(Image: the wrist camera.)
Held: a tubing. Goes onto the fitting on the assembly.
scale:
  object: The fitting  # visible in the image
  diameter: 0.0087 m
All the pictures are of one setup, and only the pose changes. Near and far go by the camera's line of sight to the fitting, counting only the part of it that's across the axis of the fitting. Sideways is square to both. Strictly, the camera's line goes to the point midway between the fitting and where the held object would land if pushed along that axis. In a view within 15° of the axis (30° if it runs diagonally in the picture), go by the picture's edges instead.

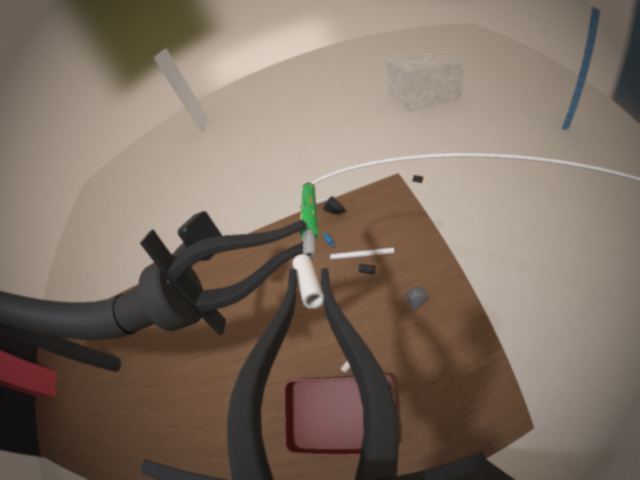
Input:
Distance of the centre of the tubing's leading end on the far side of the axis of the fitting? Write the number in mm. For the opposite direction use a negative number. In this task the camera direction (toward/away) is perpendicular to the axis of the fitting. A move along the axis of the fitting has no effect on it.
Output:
2.1
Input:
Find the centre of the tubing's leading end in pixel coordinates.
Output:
x=301, y=262
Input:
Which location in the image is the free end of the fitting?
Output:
x=309, y=256
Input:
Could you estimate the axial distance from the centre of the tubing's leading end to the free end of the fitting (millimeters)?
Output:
3.9

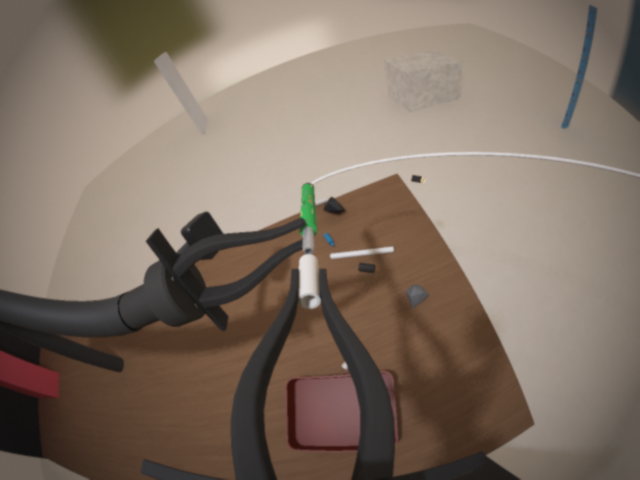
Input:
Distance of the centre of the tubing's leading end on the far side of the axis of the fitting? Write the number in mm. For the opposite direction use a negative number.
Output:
0.0
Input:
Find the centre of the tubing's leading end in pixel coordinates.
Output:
x=308, y=261
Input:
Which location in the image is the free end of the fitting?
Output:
x=308, y=251
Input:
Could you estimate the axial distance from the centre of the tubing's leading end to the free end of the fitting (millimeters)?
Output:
12.2

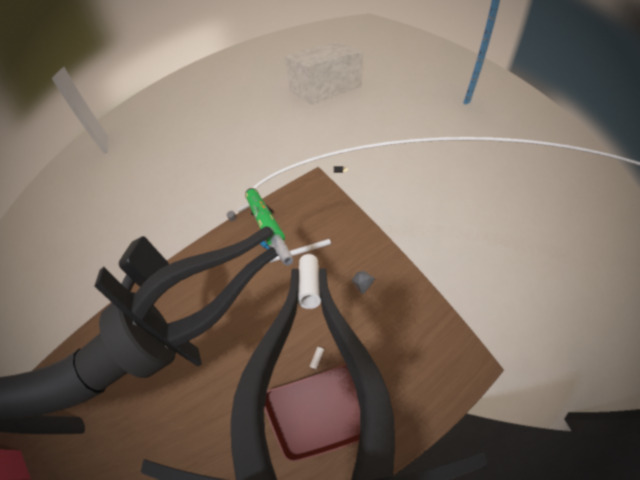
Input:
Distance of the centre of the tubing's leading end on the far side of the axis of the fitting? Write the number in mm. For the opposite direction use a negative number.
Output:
6.9
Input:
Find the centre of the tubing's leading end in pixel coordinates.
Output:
x=308, y=261
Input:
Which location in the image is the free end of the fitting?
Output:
x=288, y=261
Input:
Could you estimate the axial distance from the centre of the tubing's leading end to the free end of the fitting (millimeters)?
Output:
3.4

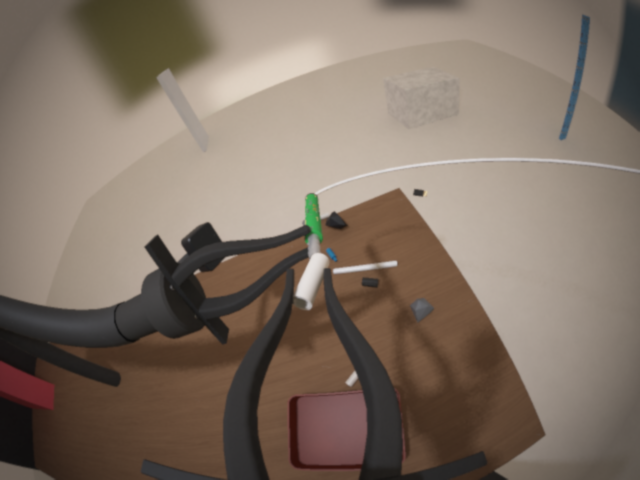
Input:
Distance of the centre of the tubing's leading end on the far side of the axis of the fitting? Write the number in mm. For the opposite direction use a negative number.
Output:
-0.7
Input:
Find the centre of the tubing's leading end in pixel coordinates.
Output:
x=320, y=260
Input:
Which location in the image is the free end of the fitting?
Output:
x=314, y=258
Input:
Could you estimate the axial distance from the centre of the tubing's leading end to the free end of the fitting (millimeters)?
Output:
3.9

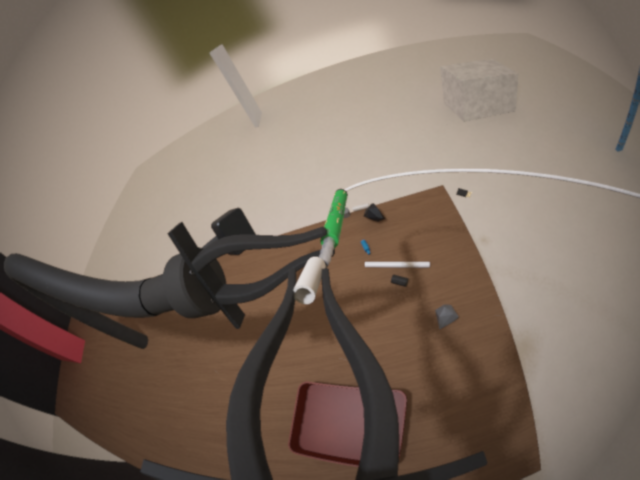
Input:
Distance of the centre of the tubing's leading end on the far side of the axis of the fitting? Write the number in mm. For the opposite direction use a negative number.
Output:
1.4
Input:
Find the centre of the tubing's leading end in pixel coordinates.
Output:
x=316, y=265
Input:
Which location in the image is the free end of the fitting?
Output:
x=323, y=264
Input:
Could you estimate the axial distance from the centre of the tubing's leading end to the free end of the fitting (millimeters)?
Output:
1.2

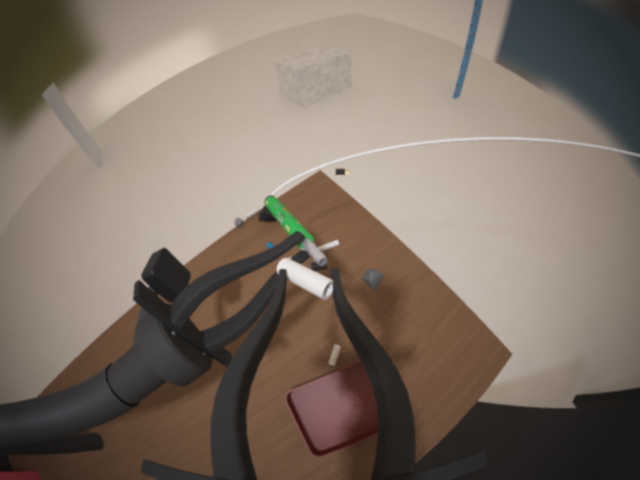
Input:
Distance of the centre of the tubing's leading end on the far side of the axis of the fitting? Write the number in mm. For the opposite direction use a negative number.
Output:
-20.4
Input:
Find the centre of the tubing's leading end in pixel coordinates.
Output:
x=283, y=266
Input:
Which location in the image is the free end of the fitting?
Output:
x=322, y=261
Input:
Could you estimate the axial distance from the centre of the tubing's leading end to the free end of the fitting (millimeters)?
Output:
2.6

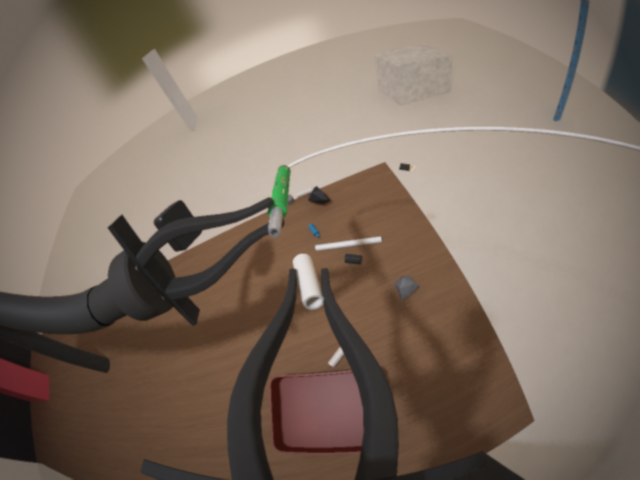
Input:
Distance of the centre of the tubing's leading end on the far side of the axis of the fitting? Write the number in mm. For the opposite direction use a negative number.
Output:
20.0
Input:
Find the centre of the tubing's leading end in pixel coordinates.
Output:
x=302, y=261
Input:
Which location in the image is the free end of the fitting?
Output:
x=274, y=232
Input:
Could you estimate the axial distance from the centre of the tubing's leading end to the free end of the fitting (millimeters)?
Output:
1.1
